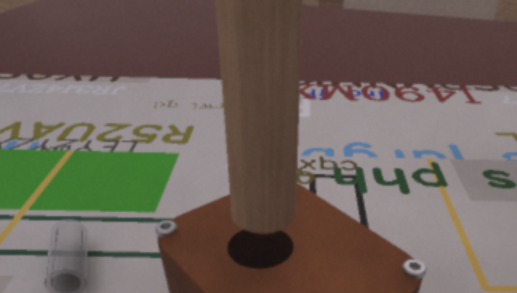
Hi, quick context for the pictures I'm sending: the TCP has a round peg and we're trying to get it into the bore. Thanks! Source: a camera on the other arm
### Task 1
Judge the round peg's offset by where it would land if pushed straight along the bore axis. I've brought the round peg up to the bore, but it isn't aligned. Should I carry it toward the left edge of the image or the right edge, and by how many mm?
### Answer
The left edge, 1.3 mm
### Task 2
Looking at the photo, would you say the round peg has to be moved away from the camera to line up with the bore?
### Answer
No
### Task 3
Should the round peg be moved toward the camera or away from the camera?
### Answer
toward the camera
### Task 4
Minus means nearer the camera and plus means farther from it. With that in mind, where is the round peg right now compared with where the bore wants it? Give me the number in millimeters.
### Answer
+2.0 mm
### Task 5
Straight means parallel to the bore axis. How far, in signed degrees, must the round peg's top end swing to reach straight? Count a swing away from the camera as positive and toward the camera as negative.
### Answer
-2.3°
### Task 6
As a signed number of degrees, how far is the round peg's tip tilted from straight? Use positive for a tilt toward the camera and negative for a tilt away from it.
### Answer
+2.3°
